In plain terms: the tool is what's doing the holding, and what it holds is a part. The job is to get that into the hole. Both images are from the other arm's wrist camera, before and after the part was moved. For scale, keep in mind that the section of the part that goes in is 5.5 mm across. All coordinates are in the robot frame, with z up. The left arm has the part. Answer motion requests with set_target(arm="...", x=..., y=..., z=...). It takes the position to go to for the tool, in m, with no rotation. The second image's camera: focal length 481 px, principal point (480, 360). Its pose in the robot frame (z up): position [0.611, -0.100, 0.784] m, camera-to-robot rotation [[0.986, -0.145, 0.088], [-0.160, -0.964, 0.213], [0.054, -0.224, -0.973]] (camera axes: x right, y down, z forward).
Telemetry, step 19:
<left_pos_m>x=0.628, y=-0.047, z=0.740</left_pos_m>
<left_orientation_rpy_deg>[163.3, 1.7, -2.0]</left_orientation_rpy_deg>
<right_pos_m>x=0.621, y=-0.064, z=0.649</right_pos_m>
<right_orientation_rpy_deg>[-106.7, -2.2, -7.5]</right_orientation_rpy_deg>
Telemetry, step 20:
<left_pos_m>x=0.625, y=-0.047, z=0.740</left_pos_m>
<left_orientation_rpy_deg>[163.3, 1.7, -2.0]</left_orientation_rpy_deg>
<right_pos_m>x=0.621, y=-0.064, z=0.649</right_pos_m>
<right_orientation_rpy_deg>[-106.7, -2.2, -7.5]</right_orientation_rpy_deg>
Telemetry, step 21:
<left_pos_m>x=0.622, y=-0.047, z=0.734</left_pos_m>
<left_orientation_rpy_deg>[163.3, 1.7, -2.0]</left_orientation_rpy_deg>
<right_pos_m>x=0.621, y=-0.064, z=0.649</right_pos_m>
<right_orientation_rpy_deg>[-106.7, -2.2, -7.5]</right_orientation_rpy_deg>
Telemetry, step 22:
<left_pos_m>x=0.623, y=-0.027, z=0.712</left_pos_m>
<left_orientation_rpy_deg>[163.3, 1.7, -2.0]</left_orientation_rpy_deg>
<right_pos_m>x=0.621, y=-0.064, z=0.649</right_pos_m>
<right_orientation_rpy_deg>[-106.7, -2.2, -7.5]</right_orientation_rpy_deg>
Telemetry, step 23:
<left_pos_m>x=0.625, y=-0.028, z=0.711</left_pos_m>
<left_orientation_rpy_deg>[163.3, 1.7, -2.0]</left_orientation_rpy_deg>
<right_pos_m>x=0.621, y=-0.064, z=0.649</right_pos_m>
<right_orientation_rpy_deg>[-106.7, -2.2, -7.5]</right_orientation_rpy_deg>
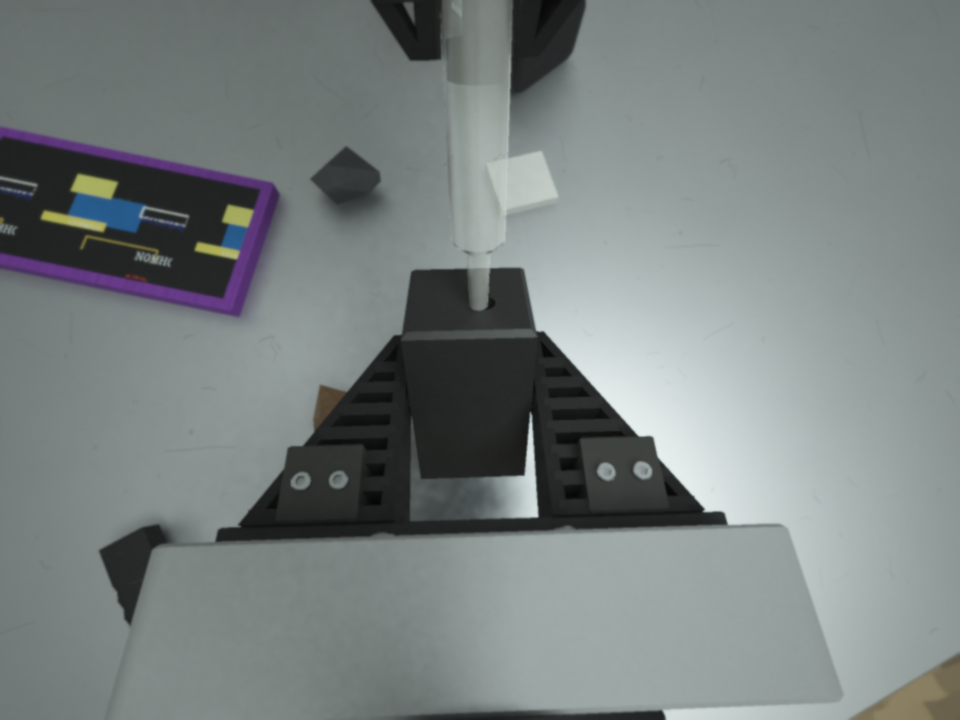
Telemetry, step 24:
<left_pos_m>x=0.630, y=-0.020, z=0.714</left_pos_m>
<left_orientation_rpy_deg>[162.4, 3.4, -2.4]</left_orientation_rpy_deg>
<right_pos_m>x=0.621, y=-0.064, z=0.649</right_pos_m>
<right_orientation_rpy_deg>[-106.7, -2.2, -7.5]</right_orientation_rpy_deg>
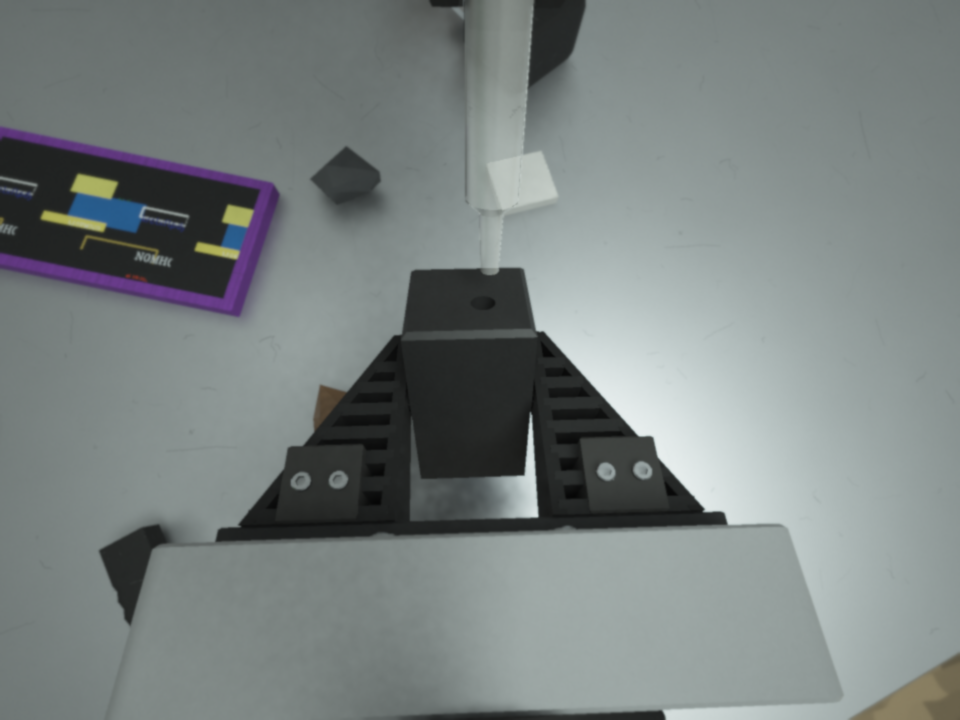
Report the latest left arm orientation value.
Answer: [162.4, 3.4, -2.4]

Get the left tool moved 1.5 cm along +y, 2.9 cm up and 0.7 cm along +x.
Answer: set_target(arm="left", x=0.637, y=-0.005, z=0.743)
